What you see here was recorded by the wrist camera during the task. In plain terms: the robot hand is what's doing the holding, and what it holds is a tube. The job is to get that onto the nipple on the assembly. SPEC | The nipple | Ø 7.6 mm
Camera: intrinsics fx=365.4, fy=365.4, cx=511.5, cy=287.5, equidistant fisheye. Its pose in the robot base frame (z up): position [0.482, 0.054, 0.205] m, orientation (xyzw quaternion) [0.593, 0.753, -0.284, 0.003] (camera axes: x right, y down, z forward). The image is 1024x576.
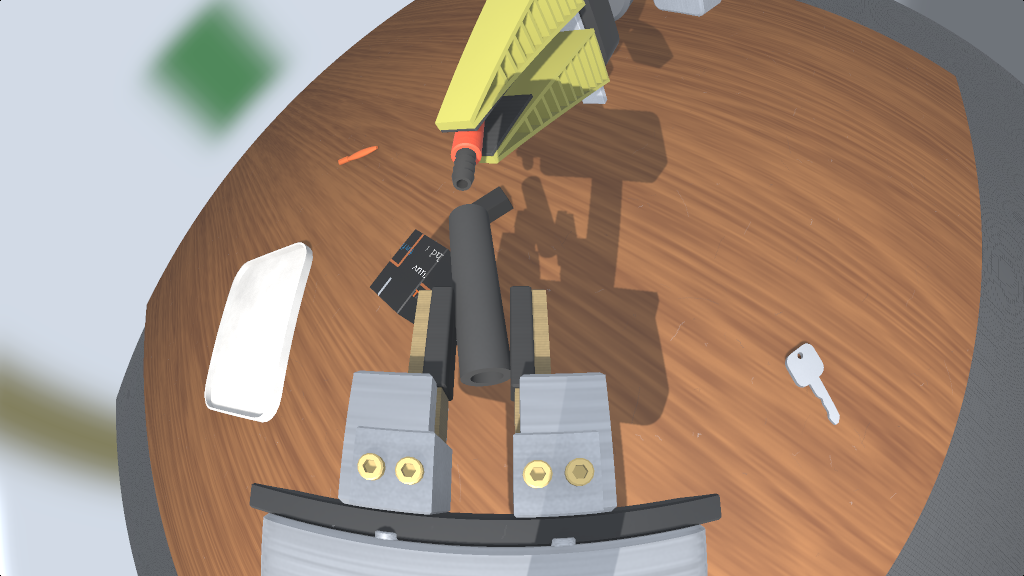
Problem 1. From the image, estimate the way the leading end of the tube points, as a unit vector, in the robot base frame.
[-0.88, -0.48, -0.05]
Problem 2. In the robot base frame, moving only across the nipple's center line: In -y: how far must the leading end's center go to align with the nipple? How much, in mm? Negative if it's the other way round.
0.3
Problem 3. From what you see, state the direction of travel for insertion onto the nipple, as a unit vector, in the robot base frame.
[-0.93, -0.36, -0.10]
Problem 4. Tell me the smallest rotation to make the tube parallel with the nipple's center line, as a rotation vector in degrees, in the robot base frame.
[2, -2, -7]
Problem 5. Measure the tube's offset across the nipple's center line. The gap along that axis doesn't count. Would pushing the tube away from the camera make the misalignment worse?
Yes
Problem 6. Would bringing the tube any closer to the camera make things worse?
No
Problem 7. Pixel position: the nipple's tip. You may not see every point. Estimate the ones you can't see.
(462, 184)
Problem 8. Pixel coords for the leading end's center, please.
(468, 217)
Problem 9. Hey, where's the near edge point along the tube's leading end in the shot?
(470, 203)
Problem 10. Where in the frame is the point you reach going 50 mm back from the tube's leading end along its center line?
(485, 367)
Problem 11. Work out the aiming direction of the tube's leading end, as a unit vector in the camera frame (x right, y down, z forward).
[-0.15, -0.83, 0.54]
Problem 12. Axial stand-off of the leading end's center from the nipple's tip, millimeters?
9.5 mm
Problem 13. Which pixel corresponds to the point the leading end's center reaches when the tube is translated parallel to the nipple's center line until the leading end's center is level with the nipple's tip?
(470, 197)
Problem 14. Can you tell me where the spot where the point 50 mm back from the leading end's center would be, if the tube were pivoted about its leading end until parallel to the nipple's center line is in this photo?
(457, 369)
